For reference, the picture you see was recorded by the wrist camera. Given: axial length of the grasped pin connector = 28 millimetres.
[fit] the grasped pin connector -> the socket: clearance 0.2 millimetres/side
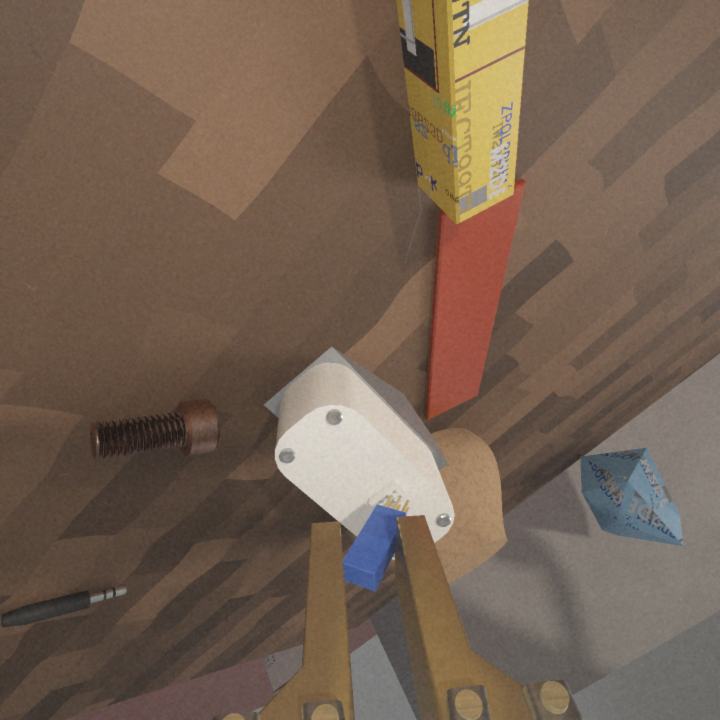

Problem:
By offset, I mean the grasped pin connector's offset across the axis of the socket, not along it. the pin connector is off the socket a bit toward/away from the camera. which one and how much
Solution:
toward, 1.3 mm
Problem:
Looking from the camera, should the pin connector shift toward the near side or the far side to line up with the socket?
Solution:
Far side
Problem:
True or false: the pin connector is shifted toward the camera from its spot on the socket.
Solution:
True
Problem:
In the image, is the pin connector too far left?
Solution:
No
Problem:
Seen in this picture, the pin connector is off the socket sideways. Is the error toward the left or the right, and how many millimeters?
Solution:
Toward the right, 2.5 mm
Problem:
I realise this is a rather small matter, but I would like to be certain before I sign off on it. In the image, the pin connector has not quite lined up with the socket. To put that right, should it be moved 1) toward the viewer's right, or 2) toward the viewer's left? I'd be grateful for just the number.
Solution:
2
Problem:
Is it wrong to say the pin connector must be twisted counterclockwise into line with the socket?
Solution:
No
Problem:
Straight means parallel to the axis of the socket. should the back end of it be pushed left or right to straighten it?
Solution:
right
